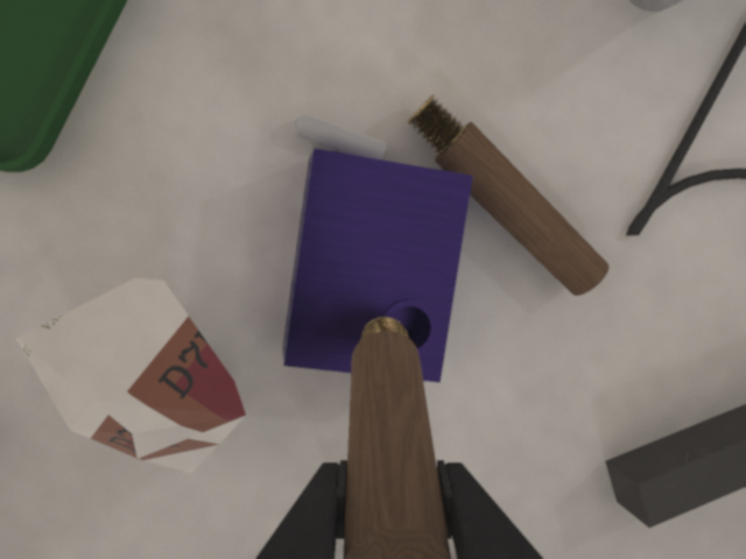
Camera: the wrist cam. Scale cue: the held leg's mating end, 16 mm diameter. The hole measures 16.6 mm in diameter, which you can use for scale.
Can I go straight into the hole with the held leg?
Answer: No. Swing the held leg's rear end 9 degrees to the right and 13 degrees toward the top of the picture, pivoting on its tip. Move the held leg 12 mm to the right. Then slide it straight in.
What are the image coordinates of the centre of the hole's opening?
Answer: [409, 328]
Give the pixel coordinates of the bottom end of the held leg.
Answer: [384, 337]
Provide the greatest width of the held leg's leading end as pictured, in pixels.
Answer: 42 px
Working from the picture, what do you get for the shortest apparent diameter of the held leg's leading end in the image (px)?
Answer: 39 px
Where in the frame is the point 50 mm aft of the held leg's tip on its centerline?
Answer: [388, 414]
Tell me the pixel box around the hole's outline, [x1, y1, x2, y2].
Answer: [387, 306, 431, 350]
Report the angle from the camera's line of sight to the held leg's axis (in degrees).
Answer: 24 degrees
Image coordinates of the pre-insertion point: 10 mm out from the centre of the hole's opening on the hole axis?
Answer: [415, 333]
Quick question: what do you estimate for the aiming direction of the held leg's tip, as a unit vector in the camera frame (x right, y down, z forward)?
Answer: [0.00, -0.31, 0.95]
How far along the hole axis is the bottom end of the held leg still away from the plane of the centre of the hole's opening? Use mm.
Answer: 13 mm
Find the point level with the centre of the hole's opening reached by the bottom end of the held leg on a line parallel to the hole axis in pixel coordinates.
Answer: [377, 330]
